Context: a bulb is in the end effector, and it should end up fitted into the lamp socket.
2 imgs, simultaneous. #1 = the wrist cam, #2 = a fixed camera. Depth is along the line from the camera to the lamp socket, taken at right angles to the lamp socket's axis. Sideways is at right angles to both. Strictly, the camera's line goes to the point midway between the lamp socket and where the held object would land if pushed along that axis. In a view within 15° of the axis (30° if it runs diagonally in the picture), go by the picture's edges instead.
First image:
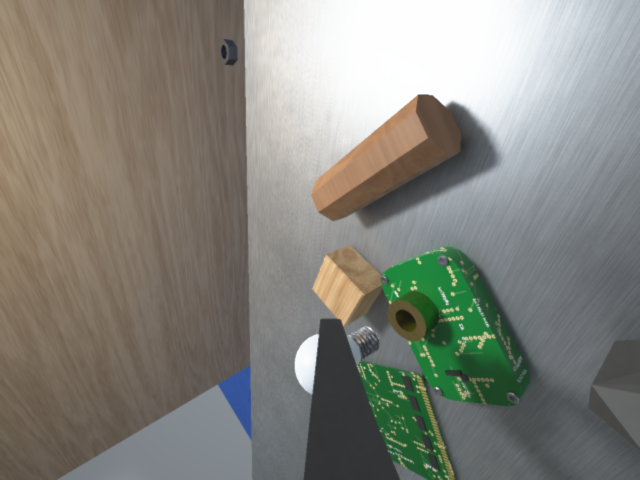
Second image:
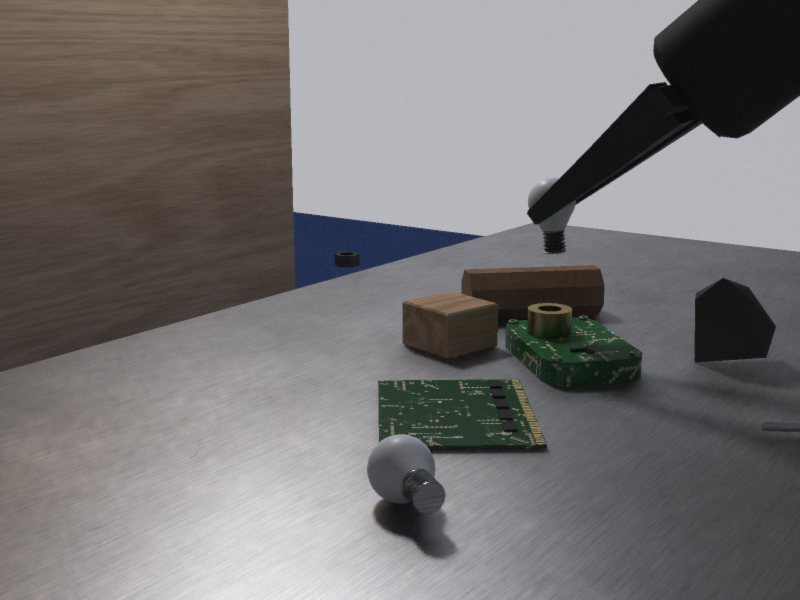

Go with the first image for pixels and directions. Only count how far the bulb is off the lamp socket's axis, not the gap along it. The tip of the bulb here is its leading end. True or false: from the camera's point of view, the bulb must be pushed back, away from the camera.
True

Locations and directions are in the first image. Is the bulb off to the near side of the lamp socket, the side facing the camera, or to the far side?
near

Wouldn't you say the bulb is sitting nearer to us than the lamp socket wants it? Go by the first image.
Yes

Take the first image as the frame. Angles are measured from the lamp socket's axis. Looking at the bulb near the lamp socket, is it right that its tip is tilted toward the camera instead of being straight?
Yes

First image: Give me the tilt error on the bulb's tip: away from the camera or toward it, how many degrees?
Toward the camera, 3°

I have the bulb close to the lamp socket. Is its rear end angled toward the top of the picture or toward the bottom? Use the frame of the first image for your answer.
Top

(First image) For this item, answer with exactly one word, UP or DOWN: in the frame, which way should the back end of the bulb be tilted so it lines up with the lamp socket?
DOWN

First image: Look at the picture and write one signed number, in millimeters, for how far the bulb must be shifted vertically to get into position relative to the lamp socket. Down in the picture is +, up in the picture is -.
+3.1 mm

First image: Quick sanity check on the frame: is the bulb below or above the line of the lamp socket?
Above

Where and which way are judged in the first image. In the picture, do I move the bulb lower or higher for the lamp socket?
Move it lower in the picture.
